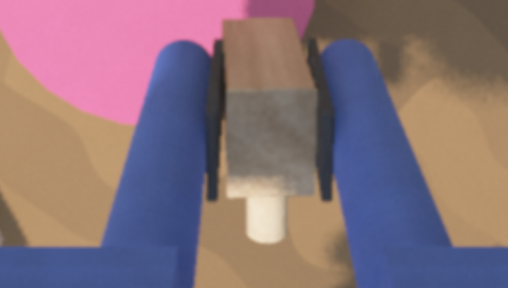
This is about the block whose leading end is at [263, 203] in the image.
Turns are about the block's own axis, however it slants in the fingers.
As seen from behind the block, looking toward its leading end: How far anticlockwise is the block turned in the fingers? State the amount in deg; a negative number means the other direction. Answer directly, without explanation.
2
